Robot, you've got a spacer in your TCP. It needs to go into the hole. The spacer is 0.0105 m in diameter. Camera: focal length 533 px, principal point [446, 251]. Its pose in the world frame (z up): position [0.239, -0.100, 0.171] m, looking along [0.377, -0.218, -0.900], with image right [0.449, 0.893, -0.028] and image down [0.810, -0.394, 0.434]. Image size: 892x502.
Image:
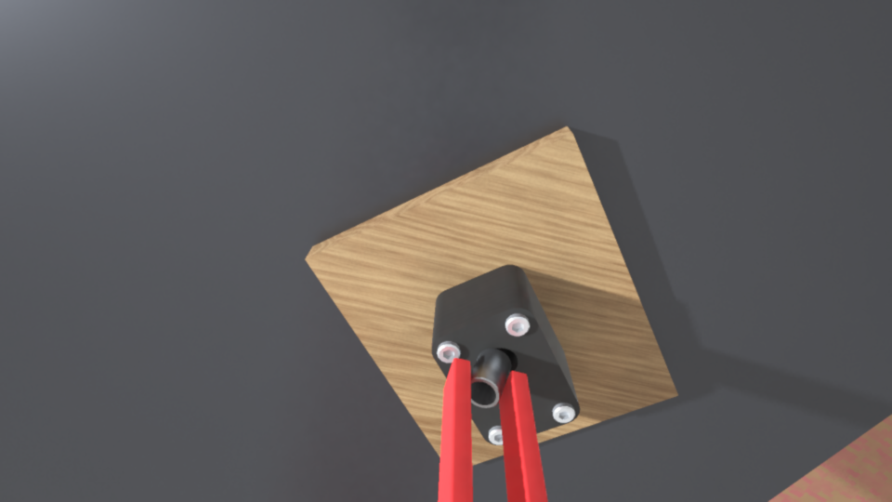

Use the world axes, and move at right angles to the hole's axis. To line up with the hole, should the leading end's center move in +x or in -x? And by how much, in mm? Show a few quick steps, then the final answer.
Move right ≈ 1.8 mm, along [0.34, 0.94, 0.00]
Move away from the camera ≈ 1.1 mm, along [0.94, -0.34, 0.00]
x: 1.8 × 0.34 + 1.1 × 0.94 = 1.6 mm
=> +x, 1.6 mm
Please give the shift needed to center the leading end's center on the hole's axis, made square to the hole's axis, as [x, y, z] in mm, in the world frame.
[1.7, 1.3, 0.0]
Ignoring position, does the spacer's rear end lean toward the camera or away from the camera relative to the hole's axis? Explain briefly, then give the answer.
Leading end at [494, 363]
10 mm back along its center line: [486, 383]
If it were straight, that would be at [496, 385]
The difference has a component of 1.4 px toward the camera
At about 2.77 px/mm, that's 1.4 / 2.77 = 0.5 mm
Its rear end leans asin(0.5 / 10) = 3° that way, so its leading end points away from the camera
=> toward
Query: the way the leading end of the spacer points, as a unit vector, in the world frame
[0.15, 0.25, -0.96]
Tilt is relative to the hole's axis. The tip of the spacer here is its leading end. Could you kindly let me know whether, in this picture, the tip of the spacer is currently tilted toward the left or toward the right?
The tip is tilted toward the right.
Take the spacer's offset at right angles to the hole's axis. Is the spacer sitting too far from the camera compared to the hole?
No
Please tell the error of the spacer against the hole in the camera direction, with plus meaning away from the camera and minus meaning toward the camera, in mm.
-1.1 mm
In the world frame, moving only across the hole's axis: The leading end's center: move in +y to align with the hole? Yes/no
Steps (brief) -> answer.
Move right ≈ 1.8 mm, along [0.34, 0.94, 0.00]
Move away from the camera ≈ 1.1 mm, along [0.94, -0.34, 0.00]
y: 1.8 × 0.94 + 1.1 × -0.34 = 1.3 mm
=> yes
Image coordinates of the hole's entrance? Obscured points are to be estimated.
[500, 362]
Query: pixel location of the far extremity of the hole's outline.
[501, 376]
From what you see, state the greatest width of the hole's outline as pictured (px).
35 px
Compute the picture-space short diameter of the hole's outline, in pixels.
29 px
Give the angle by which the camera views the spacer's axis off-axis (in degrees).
38°
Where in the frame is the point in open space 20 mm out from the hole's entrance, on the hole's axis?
[504, 408]
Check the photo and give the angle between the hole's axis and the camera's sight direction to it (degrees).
38°
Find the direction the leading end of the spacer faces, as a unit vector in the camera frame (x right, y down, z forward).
[0.31, -0.39, 0.86]
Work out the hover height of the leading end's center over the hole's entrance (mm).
1.6 mm
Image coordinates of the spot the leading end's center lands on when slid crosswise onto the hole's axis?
[500, 365]
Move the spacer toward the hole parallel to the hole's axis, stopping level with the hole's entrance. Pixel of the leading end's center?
[494, 359]
